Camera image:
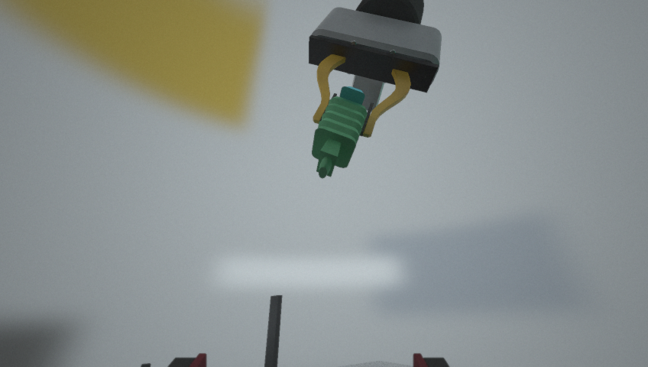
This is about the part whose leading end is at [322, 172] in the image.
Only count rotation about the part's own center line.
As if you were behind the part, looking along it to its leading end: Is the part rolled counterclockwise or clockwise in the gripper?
Counterclockwise

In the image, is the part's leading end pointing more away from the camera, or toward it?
Toward
